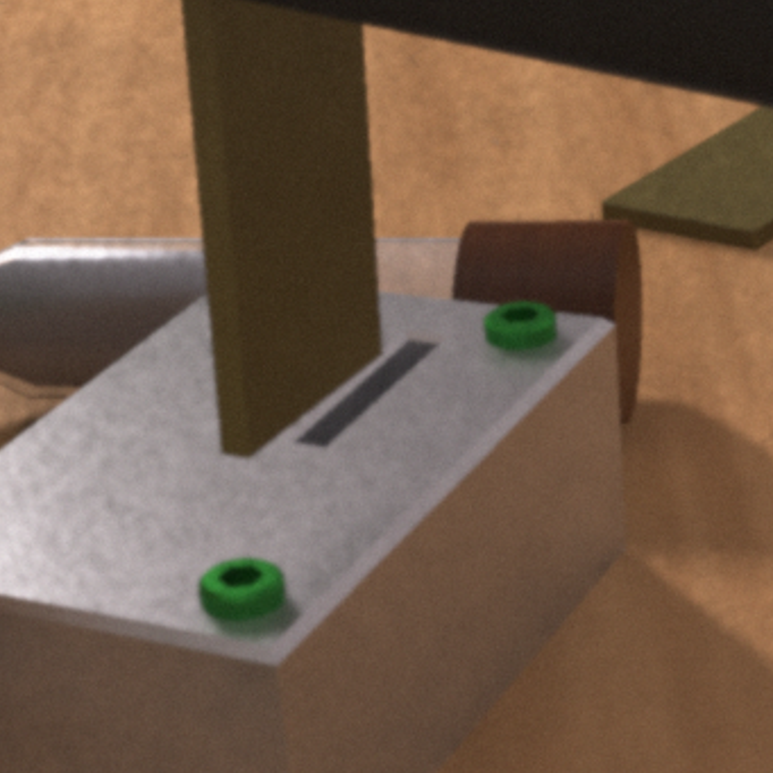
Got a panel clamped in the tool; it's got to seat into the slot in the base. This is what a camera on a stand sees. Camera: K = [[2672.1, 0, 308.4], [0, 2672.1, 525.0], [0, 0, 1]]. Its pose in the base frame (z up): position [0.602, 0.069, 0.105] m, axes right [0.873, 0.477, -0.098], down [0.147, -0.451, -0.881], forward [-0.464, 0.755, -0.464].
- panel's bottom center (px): [305, 404]
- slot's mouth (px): [367, 386]
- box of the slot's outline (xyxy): [289, 333, 439, 443]
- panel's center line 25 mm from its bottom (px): [278, 43]
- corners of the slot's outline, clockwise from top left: [289, 438], [408, 333], [439, 337], [322, 443]
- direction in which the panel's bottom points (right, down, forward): [0.07, 0.90, 0.43]
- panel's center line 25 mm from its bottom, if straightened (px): [266, 48]
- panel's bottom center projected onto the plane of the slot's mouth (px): [316, 506]
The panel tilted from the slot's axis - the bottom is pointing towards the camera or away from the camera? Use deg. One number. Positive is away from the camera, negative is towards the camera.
-2
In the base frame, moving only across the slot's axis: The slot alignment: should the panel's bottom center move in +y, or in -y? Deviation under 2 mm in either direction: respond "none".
+y
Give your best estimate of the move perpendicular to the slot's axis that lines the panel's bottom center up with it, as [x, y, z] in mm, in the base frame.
[-5.7, 18.5, 0.0]
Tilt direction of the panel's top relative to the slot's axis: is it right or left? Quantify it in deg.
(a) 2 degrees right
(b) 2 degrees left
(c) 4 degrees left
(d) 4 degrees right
a
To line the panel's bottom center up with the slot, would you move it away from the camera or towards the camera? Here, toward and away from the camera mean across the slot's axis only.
away
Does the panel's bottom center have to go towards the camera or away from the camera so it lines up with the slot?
away
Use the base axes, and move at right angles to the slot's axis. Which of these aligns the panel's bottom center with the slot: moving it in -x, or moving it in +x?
-x
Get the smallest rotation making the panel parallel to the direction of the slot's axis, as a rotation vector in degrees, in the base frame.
[3, -1, 0]
